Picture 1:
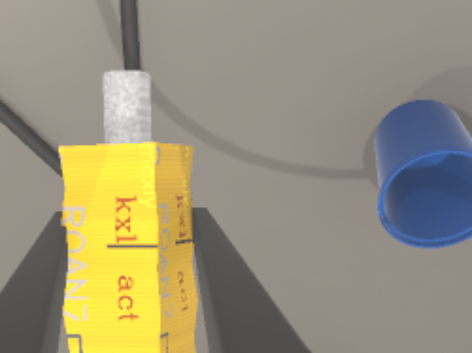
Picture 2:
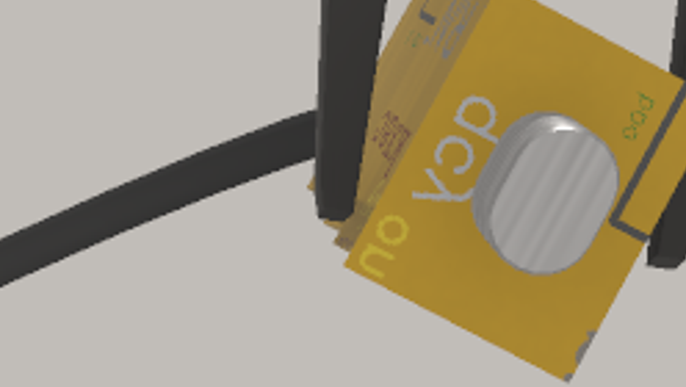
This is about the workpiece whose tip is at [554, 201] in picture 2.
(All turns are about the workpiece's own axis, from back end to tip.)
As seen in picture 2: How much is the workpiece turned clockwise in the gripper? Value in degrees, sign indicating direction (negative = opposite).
19
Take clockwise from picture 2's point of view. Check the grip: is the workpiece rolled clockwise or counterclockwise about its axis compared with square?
Clockwise
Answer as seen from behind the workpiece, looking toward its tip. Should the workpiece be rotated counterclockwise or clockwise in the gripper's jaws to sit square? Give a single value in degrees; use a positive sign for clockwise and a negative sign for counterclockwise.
19
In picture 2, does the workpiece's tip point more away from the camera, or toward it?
Toward
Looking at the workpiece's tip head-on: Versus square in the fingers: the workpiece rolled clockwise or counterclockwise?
Clockwise
